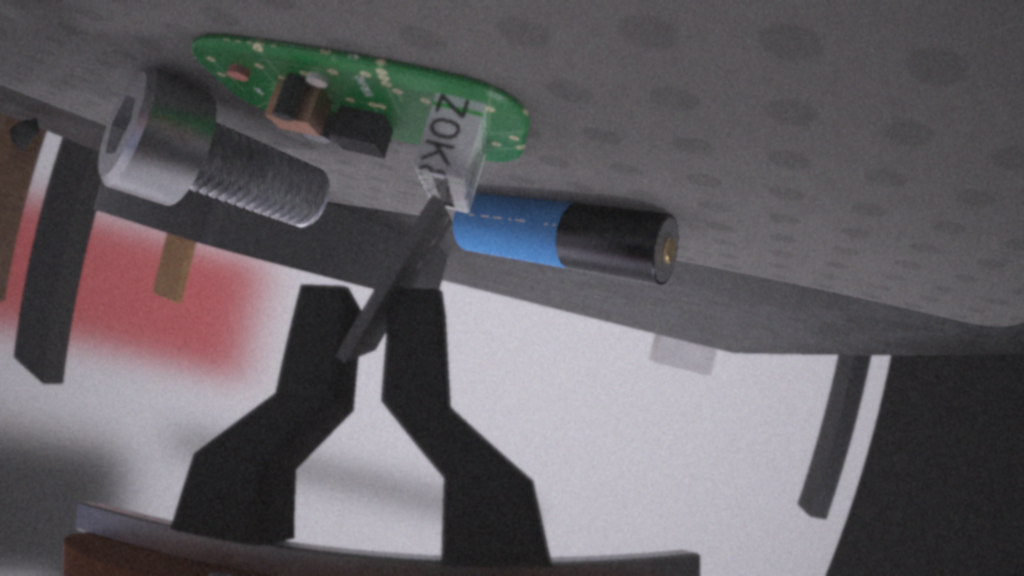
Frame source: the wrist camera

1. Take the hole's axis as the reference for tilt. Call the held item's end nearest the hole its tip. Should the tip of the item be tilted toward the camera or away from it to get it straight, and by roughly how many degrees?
Away from the camera, 3°

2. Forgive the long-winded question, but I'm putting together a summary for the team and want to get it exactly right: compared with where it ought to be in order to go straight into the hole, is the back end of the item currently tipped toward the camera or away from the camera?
Away

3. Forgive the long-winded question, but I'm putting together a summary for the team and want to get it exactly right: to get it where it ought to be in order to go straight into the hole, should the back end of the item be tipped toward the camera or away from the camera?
Toward

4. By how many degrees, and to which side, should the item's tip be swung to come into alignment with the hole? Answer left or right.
16 degrees, left

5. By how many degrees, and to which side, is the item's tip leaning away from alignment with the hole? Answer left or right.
16 degrees, right

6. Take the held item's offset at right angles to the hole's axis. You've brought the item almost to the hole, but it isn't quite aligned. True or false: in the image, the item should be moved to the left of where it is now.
True

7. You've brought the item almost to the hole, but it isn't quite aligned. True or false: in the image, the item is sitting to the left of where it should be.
False
